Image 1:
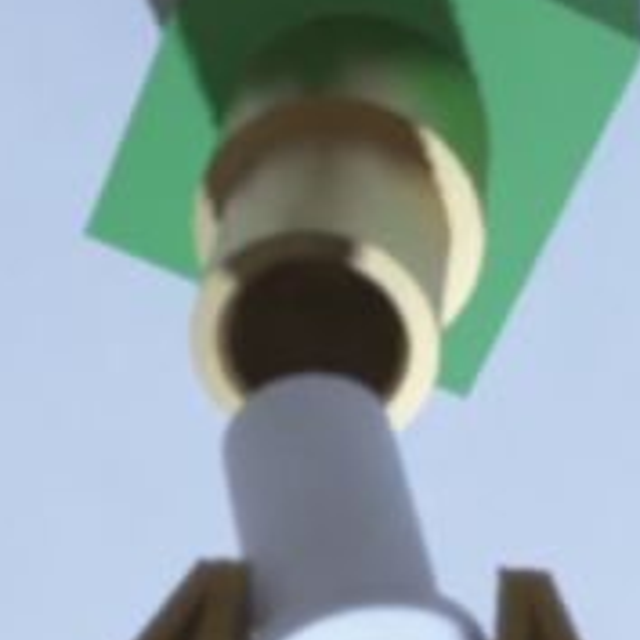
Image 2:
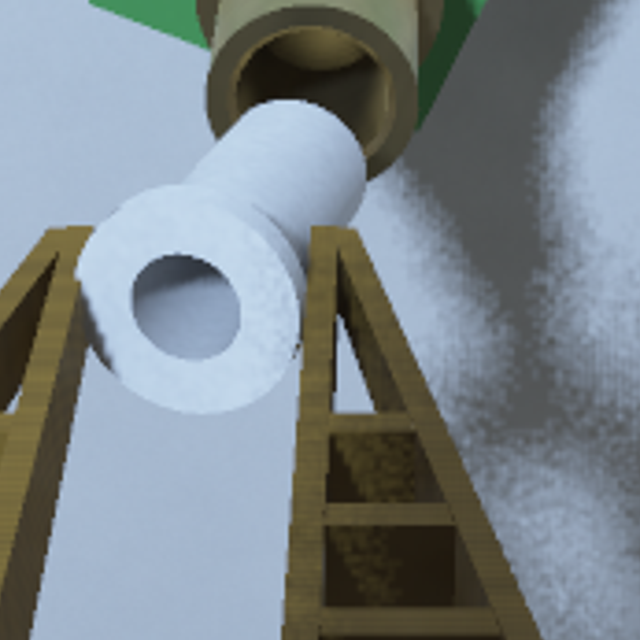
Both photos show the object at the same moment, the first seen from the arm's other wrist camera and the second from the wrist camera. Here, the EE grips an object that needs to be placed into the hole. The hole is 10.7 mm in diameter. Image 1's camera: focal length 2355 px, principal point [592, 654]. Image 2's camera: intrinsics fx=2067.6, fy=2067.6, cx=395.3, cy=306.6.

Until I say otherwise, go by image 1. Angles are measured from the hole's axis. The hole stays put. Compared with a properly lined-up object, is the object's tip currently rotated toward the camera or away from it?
The tip is rotated 6° toward the camera.
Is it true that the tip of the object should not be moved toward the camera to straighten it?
Yes
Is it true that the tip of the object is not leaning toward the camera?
No
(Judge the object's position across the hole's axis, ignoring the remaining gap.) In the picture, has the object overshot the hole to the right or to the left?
It has overshot to the right.
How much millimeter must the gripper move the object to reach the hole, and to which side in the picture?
0.9 mm to the left
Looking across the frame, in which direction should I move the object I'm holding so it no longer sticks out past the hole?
To the left.
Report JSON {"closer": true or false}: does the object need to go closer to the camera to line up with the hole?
{"closer": true}
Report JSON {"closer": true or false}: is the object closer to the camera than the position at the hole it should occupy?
{"closer": false}
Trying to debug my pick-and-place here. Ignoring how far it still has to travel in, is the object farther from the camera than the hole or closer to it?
Farther
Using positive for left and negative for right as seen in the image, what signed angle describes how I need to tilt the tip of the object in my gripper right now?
-15°
